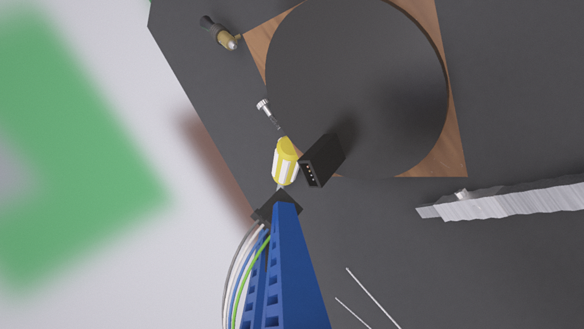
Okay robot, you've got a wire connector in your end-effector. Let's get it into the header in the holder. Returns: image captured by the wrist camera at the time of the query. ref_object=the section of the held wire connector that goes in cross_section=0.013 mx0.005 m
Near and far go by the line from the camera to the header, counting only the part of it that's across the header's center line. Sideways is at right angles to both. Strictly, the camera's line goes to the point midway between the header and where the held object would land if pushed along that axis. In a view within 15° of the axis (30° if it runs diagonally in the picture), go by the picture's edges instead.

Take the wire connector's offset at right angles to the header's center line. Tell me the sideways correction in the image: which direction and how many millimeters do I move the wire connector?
Left, 1.2 mm
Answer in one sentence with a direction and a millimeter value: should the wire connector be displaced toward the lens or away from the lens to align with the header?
It should be displaced 7.4 mm away from the lens.
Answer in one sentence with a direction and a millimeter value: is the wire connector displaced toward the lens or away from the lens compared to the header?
It is displaced 7.4 mm toward the lens.
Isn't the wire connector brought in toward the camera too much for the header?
Yes
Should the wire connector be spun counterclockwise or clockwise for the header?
Clockwise
